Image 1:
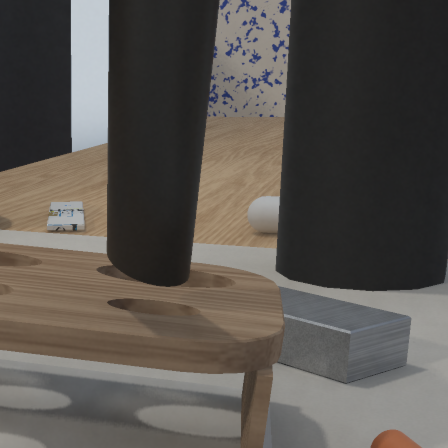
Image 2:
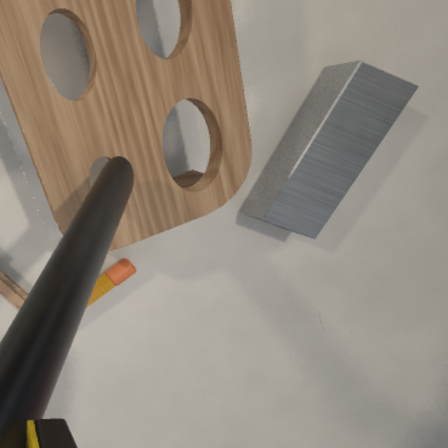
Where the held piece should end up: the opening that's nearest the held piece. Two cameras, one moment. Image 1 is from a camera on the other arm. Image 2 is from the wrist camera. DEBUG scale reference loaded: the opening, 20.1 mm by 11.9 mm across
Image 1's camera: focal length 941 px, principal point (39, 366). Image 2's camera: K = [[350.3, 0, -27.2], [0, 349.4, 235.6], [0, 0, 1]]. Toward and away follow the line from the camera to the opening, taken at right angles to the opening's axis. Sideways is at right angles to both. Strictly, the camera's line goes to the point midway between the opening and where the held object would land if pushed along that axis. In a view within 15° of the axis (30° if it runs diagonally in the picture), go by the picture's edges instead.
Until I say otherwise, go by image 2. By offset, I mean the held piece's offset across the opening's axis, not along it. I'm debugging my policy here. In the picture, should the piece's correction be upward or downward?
Downward
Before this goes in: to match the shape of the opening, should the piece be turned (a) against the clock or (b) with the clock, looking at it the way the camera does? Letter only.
a
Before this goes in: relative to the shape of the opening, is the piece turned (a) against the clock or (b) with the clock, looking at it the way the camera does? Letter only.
b
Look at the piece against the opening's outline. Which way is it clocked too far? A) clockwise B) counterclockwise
A
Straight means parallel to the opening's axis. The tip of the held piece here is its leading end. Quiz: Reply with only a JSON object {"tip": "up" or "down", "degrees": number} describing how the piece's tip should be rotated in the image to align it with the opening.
{"tip": "down", "degrees": 26}
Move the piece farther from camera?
Yes
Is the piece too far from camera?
No
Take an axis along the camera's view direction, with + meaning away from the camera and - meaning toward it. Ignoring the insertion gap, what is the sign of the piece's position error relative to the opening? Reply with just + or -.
-
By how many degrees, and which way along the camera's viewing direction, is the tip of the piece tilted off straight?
22° away from the camera
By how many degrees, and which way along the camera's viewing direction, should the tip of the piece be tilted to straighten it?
22° toward the camera
